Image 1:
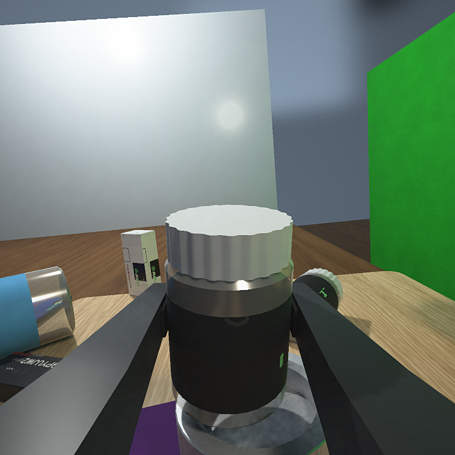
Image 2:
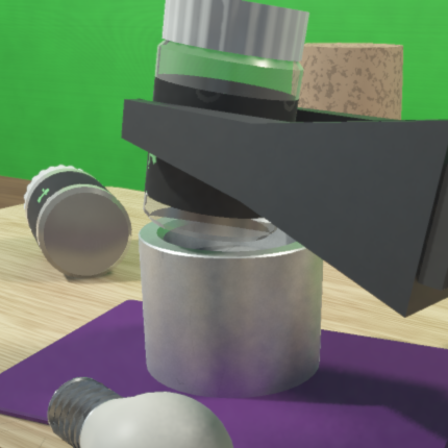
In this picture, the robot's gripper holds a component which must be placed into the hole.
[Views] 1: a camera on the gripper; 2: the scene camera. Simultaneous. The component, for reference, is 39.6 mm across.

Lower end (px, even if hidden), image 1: (229, 382)
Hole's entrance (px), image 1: (255, 391)
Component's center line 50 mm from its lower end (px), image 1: (229, 248)
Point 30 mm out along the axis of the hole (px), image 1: (249, 311)
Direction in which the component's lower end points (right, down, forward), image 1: [0.00, 0.96, 0.27]
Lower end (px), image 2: (210, 223)
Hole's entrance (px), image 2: (231, 230)
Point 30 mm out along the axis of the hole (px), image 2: (230, 128)
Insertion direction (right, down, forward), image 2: [0.00, 0.91, 0.42]
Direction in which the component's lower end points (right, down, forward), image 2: [-0.15, 0.90, 0.42]
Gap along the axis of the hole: 3.8 mm
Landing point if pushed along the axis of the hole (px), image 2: (210, 236)
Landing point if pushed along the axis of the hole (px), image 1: (230, 392)
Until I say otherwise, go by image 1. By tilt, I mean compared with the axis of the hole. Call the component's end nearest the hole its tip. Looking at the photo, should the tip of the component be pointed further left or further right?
It should be pointed further right.
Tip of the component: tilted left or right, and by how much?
Left by 5°
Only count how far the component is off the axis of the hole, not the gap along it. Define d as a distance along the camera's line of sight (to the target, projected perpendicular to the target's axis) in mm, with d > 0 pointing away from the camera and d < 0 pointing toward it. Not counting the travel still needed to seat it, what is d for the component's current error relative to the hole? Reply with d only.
1.2
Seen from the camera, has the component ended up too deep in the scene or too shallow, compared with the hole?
Too deep
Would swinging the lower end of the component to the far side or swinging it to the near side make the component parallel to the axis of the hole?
Near side
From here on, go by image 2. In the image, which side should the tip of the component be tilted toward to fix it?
Right
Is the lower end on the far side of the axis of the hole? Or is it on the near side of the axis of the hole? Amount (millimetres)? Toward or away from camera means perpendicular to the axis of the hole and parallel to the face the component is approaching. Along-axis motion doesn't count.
Near side, 6.5 mm
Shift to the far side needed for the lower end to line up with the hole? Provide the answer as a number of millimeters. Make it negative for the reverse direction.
6.5
